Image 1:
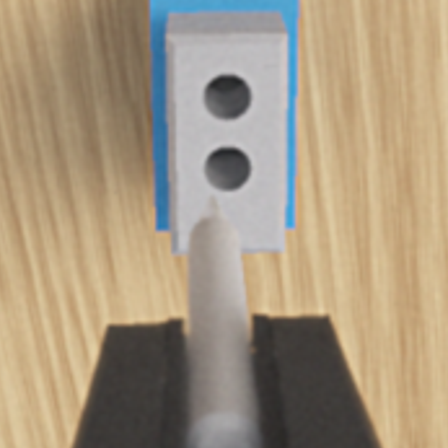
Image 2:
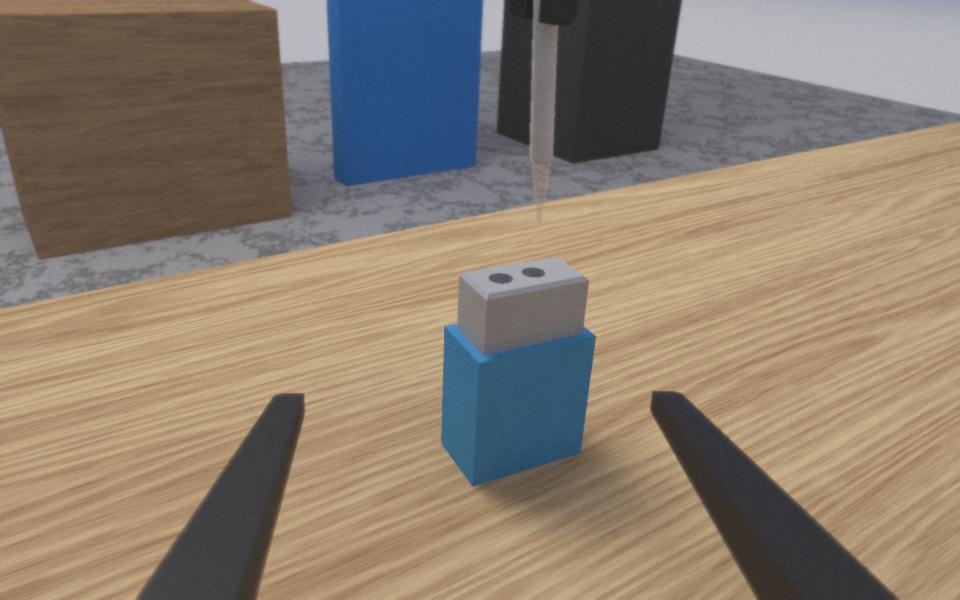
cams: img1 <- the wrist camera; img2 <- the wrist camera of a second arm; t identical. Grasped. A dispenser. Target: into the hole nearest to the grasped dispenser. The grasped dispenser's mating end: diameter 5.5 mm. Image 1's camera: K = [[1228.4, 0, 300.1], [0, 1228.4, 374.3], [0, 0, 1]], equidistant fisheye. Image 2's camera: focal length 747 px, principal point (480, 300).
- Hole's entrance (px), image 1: (227, 168)
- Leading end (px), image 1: (211, 198)
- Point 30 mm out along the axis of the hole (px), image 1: (233, 237)
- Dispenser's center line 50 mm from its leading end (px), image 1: (218, 329)
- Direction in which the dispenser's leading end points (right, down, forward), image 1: [-0.08, -0.40, 0.91]
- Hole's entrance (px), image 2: (533, 272)
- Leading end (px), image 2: (539, 222)
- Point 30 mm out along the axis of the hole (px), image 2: (541, 179)
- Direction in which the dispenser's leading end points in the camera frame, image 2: [0.01, 0.88, 0.48]
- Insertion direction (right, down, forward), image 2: [-0.05, 0.89, 0.45]
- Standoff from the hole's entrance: 18 mm
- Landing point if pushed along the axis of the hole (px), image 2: (534, 276)
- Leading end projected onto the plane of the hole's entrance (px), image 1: (210, 161)
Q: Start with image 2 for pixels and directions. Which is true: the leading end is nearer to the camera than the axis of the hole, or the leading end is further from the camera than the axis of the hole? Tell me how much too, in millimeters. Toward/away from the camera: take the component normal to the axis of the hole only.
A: Nearer, 3 mm
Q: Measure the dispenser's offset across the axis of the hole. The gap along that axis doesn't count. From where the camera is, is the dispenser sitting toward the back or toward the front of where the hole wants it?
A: front
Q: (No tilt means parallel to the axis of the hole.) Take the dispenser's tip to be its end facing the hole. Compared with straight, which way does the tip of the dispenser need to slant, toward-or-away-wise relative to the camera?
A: Toward the camera
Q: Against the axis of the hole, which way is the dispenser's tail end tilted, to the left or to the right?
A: Left
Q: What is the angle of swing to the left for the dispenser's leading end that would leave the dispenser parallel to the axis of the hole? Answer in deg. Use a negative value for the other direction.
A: 3
